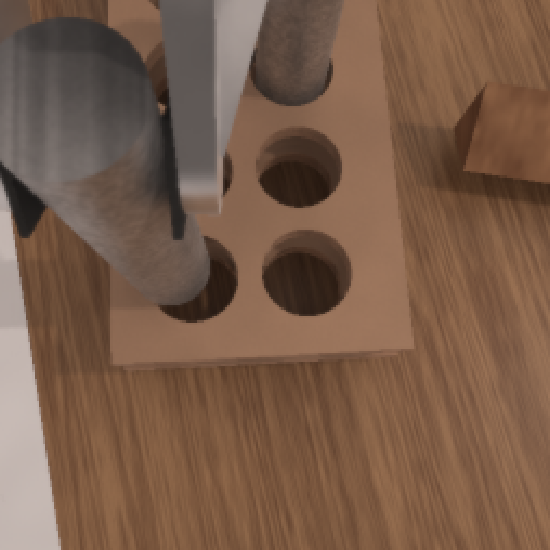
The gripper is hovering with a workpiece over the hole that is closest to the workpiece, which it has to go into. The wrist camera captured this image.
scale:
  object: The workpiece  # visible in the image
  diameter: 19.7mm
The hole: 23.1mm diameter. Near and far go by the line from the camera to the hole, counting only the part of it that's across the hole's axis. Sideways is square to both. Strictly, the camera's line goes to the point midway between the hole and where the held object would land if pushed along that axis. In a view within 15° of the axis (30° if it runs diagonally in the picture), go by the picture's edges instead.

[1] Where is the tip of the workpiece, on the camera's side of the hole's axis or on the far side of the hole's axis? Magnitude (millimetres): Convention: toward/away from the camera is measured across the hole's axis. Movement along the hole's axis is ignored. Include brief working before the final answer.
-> Tip at x=171, y=267, hole at x=192, y=277
Gap along the axis ≈ 2.5 mm
Pushed straight in, it lands at x=172, y=269
Its miss has a component of 15.2 px away from the camera
Scale that way ≈ 3.81 px/mm
Offset = 15.2 / 3.81 = 4.0 mm
Final answer: Far side, 4.0 mm

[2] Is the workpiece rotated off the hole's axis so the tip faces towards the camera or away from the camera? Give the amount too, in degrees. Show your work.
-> If it were straight, the workpiece would be seen about 18° from end-on
It's seen about 17° from end-on
Its tail end leans 18 - 17 = 1° towards the camera, so its tip points away from the camera
Final answer: Away, 1°

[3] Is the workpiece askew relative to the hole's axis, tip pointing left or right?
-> Right
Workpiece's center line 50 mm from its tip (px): x=118, y=185
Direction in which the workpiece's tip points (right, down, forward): [0.01, 0.15, 0.99]
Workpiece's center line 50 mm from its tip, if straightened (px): x=127, y=177
